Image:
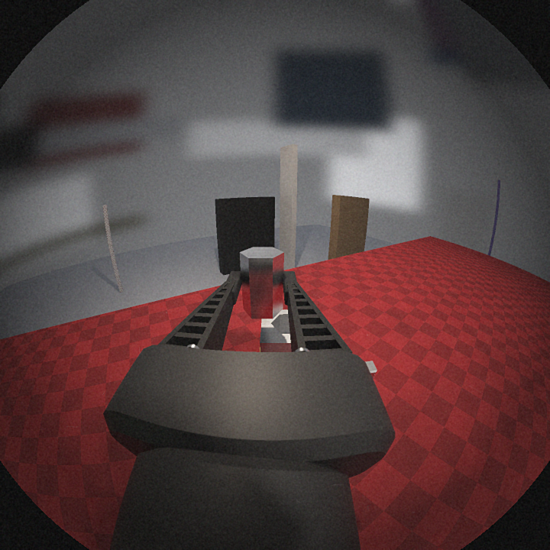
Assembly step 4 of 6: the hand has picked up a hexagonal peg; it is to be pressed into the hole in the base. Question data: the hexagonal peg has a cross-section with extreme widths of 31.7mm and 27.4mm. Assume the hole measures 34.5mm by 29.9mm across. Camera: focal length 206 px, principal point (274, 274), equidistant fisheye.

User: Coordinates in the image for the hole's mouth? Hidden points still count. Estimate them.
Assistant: (290, 323)
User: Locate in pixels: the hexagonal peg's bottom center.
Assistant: (262, 309)
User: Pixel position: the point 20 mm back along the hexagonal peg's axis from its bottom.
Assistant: (262, 286)
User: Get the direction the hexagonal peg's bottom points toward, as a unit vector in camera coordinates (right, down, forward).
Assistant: [-0.01, 0.92, 0.38]
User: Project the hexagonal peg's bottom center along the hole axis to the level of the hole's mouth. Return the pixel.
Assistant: (263, 329)
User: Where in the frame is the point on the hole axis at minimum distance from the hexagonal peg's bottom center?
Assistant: (291, 303)
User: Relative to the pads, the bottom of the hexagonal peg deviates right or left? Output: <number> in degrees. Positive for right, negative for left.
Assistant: 0
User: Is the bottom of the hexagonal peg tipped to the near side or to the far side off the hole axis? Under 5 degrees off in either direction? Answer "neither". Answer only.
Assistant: neither
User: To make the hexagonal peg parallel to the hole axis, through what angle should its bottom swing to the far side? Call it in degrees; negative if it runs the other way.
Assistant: 0
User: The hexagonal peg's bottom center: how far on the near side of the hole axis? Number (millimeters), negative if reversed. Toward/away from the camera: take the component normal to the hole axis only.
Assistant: 9.0
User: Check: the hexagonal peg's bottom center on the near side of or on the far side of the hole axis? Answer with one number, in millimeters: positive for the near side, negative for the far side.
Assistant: 9.0
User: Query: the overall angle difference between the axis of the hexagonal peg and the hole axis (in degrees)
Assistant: 0
